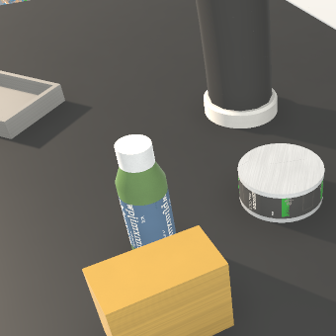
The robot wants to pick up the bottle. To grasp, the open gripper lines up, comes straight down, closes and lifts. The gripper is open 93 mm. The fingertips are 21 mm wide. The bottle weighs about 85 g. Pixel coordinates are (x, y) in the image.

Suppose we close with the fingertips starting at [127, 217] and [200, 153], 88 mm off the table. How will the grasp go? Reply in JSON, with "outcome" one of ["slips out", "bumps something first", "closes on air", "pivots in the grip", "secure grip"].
{"outcome": "closes on air"}
